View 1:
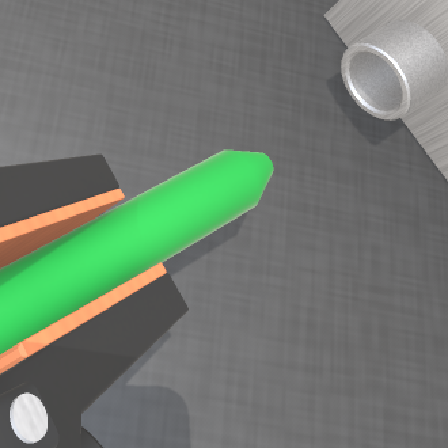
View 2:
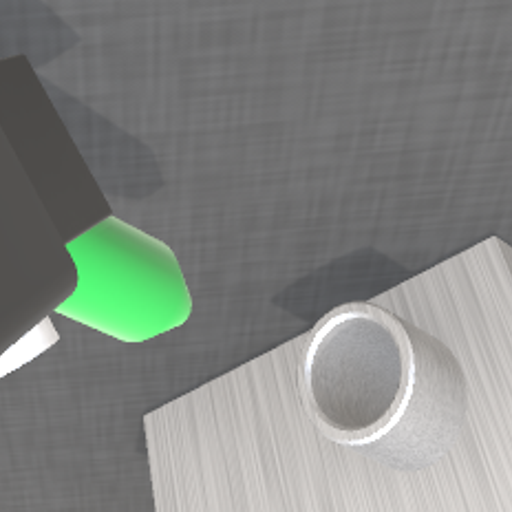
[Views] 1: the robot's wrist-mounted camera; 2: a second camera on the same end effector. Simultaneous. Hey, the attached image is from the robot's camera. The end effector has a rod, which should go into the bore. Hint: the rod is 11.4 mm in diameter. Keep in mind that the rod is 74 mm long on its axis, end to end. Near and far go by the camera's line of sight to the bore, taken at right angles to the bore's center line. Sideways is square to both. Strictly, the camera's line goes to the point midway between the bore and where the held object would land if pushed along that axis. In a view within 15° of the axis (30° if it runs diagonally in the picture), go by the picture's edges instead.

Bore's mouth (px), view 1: (372, 82)
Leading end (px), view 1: (264, 163)
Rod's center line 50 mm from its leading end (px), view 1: (21, 301)
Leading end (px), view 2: (176, 306)
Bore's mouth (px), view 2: (351, 369)
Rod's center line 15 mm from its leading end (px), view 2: (92, 266)
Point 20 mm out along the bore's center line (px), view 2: (255, 319)
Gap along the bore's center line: 33.3 mm
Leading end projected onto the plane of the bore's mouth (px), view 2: (345, 393)
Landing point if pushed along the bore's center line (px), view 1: (384, 85)

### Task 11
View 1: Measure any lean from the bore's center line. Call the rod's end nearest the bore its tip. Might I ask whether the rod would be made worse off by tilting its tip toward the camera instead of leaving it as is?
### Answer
No

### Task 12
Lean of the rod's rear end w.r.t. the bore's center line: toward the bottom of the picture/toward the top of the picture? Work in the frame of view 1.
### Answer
Up

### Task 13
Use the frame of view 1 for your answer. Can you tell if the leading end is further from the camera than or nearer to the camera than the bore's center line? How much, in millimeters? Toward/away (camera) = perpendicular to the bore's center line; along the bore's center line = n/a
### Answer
Nearer, 2.4 mm
